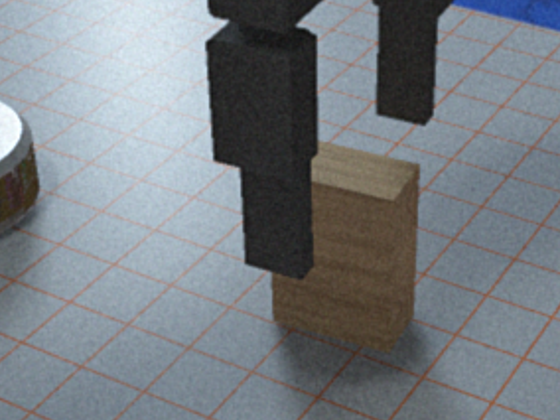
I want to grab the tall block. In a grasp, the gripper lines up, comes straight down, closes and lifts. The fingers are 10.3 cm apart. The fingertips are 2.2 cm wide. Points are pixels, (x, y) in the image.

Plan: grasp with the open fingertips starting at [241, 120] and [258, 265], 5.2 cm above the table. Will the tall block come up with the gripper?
No
